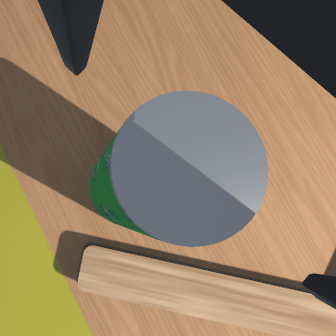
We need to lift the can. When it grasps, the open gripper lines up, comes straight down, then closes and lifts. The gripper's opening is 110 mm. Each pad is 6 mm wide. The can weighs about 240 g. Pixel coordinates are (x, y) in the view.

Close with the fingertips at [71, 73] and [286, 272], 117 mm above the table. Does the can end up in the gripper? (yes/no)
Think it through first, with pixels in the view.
Way in: clear.
The fingers overlap it by 17 mm from their tips.
Width at the pads: 52 mm
Once gripped, the pads press on it head-on.
Weight: about 240 g
Center of mass: [148, 180], 1 mm horizontally from the middle of where it's gripped
The pads can hold that.
Answer: yes
